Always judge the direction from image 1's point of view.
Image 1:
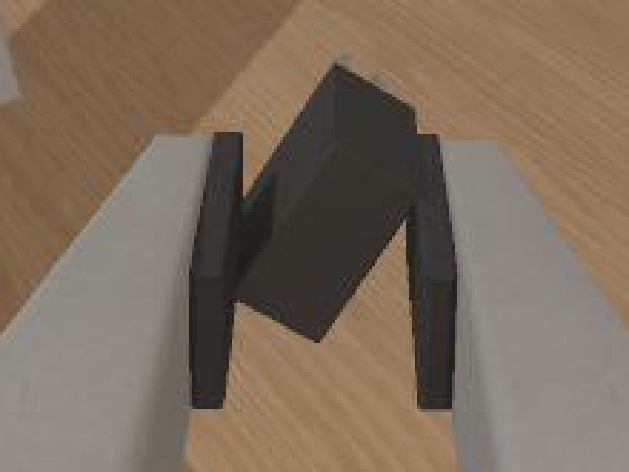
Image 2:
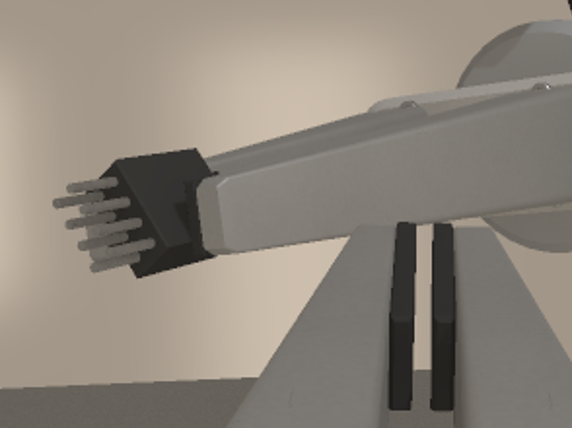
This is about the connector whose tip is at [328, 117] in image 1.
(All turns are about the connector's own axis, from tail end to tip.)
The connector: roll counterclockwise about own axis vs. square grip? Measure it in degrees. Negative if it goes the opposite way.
-31

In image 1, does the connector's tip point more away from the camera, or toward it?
Away

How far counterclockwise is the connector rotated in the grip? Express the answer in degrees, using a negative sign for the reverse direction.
-31
